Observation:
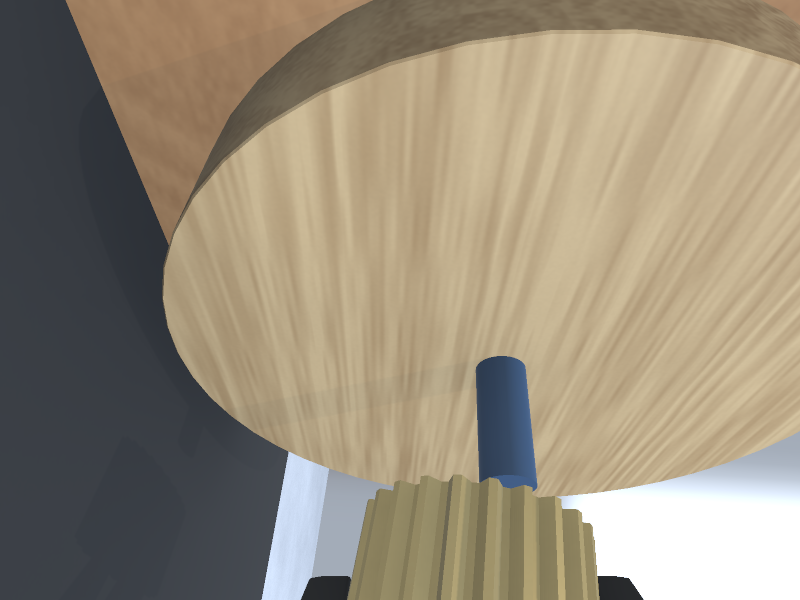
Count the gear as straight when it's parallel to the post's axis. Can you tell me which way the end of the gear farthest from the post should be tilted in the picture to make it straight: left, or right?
Right

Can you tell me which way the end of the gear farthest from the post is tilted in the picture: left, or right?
Left

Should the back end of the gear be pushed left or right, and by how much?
Right, 5°

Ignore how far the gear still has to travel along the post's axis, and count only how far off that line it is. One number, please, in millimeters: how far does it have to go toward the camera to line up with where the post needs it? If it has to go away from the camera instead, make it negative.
-6.6 mm

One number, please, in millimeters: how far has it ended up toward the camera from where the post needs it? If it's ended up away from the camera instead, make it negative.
+6.6 mm

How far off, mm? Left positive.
6.0 mm

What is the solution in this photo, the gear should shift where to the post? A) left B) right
B

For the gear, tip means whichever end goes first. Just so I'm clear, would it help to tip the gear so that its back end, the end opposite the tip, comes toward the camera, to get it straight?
No

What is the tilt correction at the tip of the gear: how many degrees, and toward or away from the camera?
5° toward the camera
